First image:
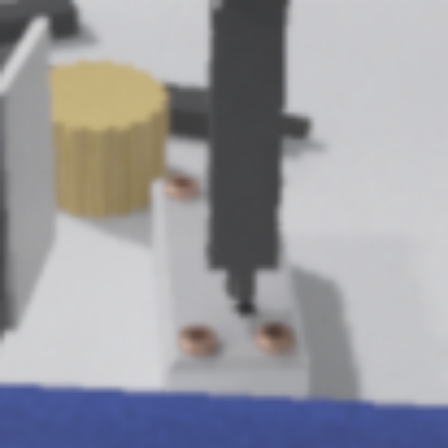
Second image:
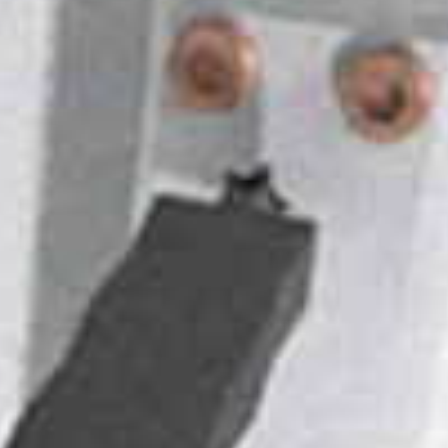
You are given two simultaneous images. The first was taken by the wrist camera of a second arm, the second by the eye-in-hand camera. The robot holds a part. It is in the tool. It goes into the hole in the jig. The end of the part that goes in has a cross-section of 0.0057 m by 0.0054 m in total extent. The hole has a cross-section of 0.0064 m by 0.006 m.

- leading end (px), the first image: (241, 299)
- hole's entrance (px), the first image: (245, 308)
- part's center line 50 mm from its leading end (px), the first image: (247, 27)
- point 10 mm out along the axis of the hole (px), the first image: (248, 262)
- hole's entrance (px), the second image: (251, 199)
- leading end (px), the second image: (255, 207)
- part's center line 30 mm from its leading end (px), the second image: (148, 403)
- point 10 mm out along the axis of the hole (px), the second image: (219, 241)
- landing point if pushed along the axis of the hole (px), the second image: (262, 198)
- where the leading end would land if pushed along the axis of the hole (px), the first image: (241, 309)
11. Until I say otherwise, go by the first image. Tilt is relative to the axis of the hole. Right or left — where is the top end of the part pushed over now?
It is pushed over to the left.
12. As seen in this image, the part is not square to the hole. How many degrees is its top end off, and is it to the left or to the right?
1.6 degrees, to the left
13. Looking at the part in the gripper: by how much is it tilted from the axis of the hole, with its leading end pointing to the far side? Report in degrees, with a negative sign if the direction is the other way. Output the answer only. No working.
-8.0
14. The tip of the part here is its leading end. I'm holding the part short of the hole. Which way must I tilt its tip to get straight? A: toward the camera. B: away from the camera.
B
